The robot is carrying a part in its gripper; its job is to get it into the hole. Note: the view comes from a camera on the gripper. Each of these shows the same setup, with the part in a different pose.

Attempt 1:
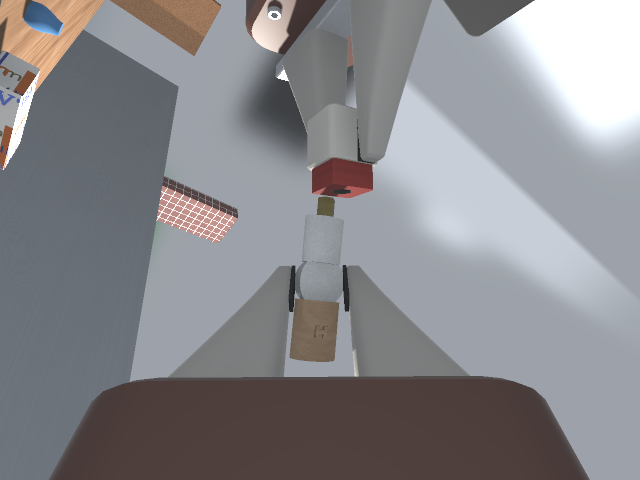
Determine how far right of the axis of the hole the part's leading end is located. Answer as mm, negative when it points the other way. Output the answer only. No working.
-5.0
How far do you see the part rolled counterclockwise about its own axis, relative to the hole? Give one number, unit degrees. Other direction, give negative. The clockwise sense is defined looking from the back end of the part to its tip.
10.1
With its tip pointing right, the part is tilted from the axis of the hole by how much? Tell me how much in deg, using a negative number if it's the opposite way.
5.3
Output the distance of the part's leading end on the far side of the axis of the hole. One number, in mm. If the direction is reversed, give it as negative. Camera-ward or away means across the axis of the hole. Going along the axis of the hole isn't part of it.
7.7
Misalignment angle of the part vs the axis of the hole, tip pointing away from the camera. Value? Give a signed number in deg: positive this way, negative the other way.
3.0
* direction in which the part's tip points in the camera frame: [0.09, -0.99, 0.14]
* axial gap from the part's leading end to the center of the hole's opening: 0.4 mm

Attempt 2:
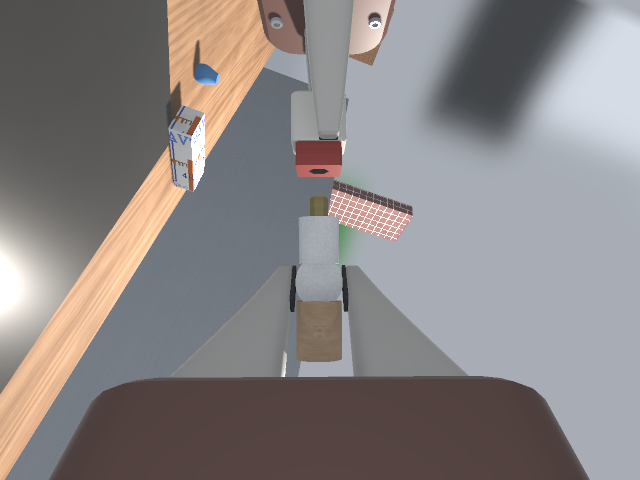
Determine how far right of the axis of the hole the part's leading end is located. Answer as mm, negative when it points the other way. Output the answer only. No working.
0.0
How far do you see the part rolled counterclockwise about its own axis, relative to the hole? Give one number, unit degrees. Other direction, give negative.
0.0
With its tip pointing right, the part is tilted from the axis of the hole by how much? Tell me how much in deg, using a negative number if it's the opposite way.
0.0
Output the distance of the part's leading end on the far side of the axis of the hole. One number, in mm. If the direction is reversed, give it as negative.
0.0
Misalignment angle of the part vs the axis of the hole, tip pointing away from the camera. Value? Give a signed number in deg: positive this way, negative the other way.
0.0
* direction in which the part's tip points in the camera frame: [0.00, -1.00, 0.09]
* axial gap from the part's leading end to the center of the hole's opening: 8.9 mm

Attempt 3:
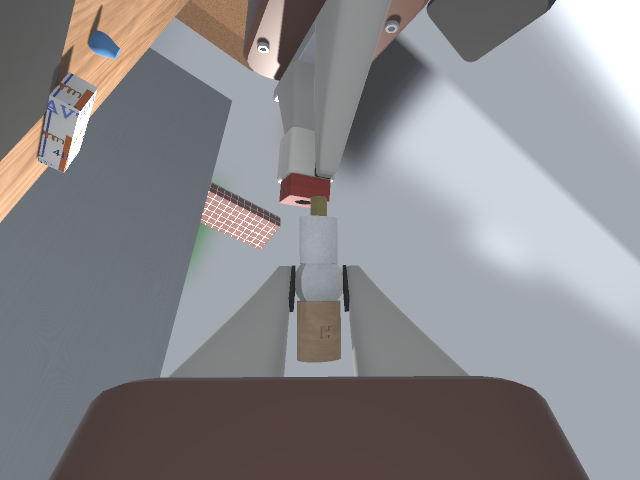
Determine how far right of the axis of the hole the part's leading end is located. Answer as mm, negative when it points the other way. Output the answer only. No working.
5.0
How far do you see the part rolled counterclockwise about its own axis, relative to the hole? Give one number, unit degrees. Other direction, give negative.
-1.0
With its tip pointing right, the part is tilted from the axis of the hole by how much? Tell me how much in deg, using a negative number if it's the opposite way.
-4.2
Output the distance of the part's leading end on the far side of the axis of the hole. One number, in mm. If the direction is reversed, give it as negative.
-10.5
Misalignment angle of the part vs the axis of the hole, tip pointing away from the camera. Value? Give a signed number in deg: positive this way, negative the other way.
-1.4
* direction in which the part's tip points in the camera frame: [0.00, -1.00, 0.09]
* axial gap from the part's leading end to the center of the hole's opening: 0.6 mm

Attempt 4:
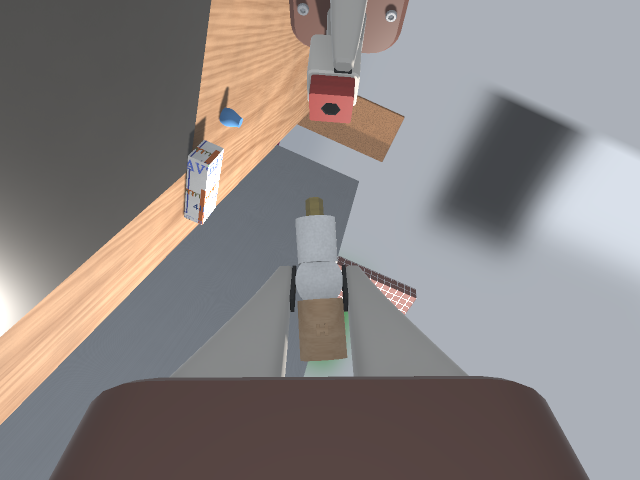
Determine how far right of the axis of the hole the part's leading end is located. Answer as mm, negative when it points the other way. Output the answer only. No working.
-2.8
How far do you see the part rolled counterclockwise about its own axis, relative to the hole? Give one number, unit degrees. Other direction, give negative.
0.0
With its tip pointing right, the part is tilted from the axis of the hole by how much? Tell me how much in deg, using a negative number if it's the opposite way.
-8.6
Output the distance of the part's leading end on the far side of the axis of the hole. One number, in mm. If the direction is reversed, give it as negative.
9.1
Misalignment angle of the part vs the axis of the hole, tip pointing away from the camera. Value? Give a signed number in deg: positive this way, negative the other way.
-6.1
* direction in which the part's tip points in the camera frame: [-0.06, -0.98, 0.21]
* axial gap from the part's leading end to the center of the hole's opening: 30.0 mm

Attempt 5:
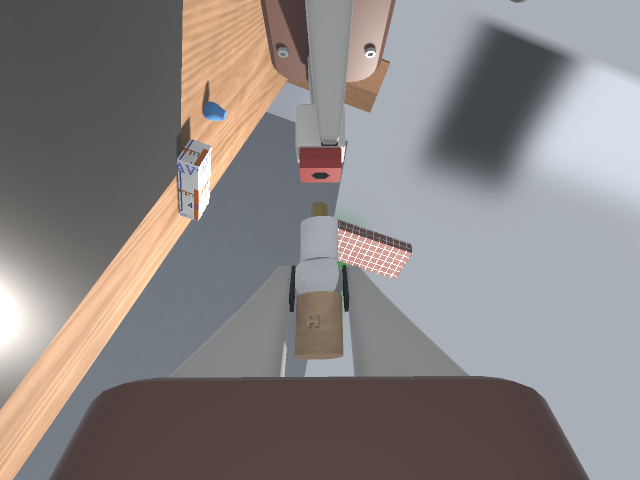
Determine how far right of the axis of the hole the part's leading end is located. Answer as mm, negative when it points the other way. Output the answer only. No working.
-0.5
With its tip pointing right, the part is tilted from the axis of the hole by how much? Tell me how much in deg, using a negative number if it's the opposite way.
0.1
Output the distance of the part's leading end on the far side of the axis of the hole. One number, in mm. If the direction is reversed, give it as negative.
-1.7
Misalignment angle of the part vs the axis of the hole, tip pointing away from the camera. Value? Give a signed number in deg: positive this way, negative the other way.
14.7
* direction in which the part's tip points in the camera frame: [0.00, -0.90, 0.44]
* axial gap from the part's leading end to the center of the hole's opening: 12.0 mm

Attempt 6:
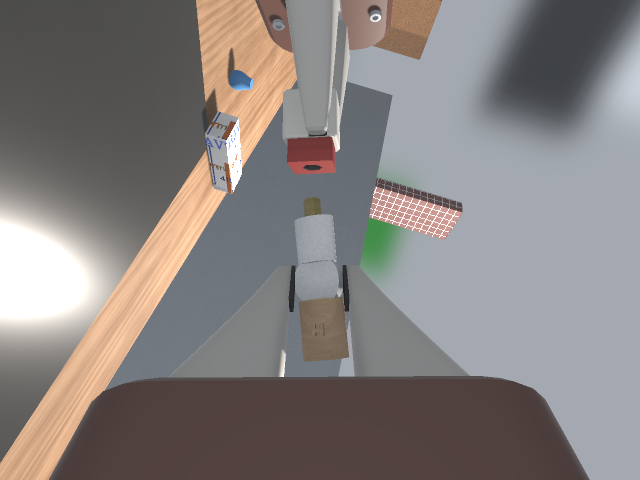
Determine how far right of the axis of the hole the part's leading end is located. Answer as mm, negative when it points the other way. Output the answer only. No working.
-0.3
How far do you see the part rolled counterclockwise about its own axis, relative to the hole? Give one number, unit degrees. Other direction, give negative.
9.0
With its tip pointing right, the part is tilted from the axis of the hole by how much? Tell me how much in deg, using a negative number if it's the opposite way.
-5.0
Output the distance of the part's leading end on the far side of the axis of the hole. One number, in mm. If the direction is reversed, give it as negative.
1.6
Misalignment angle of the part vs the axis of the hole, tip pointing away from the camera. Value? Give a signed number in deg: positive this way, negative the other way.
7.3
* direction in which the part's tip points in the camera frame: [-0.09, -0.97, 0.22]
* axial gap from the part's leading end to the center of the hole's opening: 10.7 mm

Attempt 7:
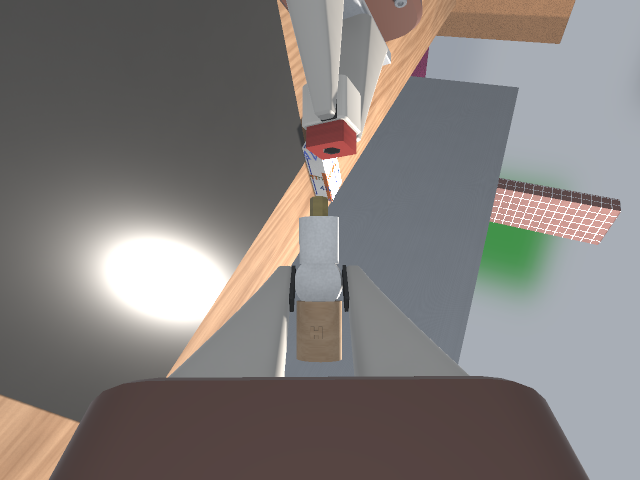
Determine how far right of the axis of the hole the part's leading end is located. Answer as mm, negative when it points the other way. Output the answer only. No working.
-4.4
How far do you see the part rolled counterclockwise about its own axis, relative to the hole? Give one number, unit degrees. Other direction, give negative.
-18.9
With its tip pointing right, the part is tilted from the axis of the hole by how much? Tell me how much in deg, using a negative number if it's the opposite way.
-0.6
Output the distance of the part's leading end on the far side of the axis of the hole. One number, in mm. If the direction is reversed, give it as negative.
-10.9
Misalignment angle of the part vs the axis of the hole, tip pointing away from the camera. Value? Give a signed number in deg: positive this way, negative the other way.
-2.3
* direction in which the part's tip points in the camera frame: [0.00, -1.00, 0.09]
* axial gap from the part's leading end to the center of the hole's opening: 20.6 mm

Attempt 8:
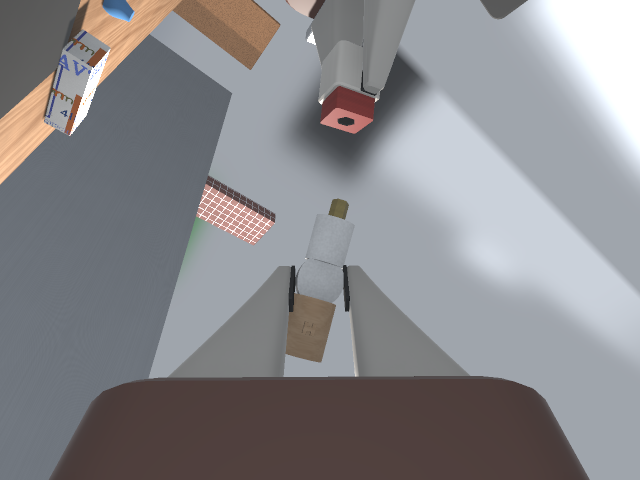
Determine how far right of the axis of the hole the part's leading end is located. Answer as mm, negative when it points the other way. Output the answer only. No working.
0.8
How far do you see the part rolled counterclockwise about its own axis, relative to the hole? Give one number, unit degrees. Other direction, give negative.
14.9
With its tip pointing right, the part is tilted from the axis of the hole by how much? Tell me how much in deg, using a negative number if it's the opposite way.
9.4
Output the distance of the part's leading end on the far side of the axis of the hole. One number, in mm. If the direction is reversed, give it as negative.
-1.9
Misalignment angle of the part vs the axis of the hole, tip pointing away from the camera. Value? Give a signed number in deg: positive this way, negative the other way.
4.2
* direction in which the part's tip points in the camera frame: [0.26, -0.94, 0.20]
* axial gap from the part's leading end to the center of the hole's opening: 29.7 mm
